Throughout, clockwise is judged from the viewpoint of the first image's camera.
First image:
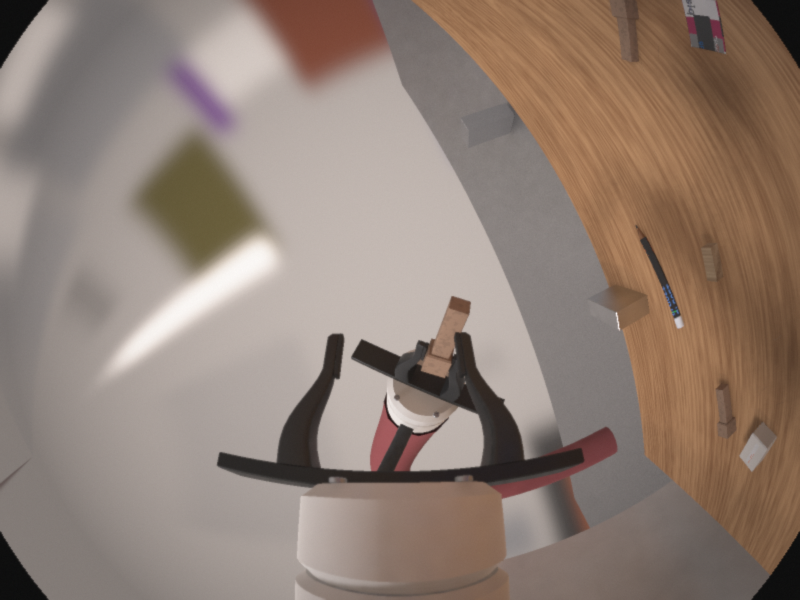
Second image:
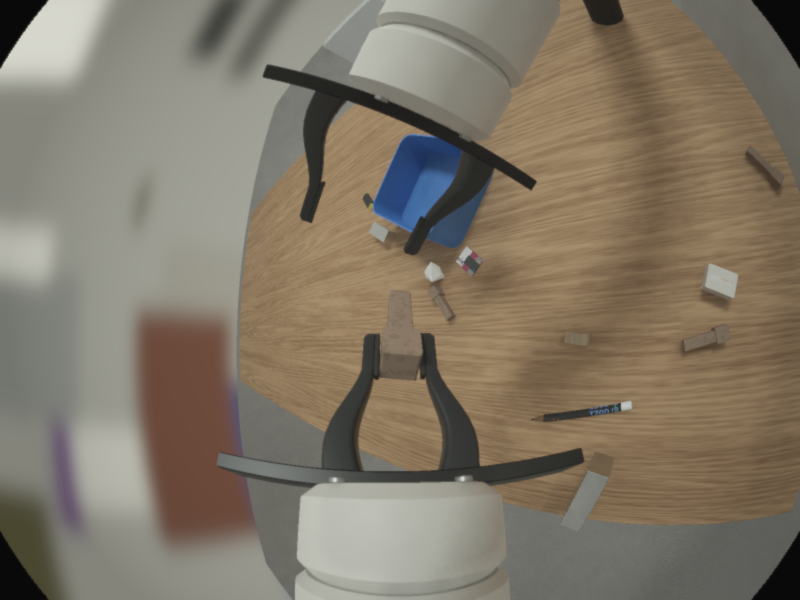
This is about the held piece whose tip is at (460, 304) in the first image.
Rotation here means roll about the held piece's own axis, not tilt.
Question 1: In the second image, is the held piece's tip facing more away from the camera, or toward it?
away
